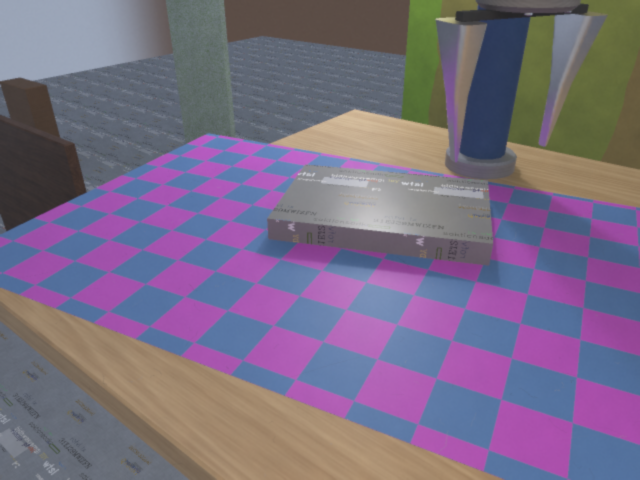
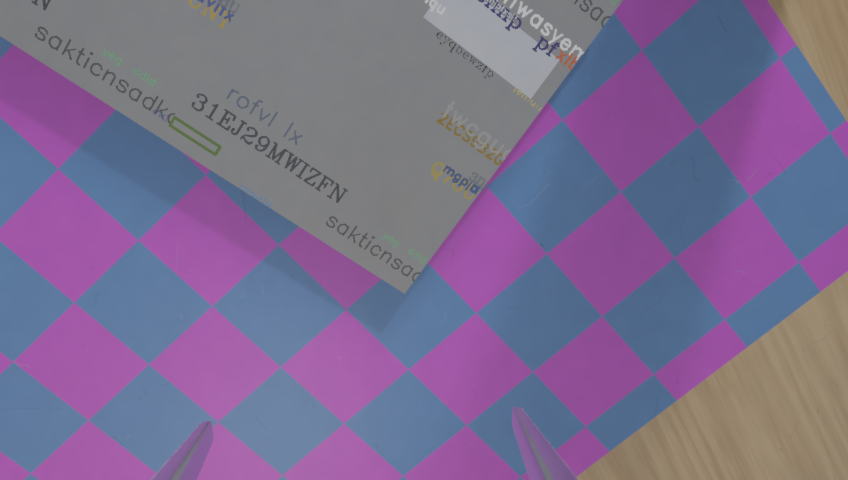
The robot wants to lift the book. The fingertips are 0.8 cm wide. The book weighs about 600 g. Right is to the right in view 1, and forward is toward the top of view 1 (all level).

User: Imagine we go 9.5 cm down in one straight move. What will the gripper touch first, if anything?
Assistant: Nothing
